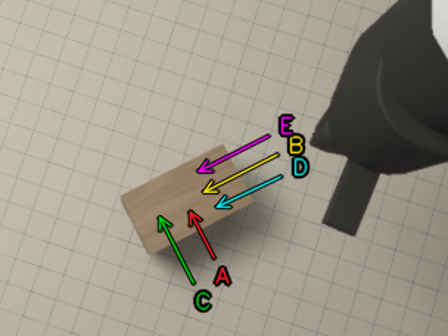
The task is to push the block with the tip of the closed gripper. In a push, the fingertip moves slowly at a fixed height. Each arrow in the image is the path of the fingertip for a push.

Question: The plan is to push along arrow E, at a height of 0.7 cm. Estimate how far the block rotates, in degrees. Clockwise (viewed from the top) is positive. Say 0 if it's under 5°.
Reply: -15
